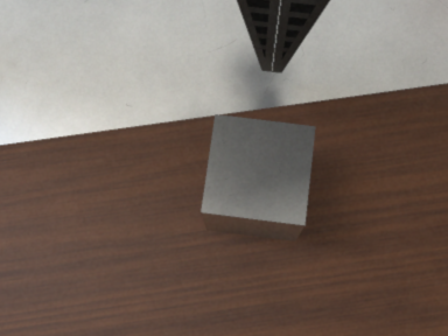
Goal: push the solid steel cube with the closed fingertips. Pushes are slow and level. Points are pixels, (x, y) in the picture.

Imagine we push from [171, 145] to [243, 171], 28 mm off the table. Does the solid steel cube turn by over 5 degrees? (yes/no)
no
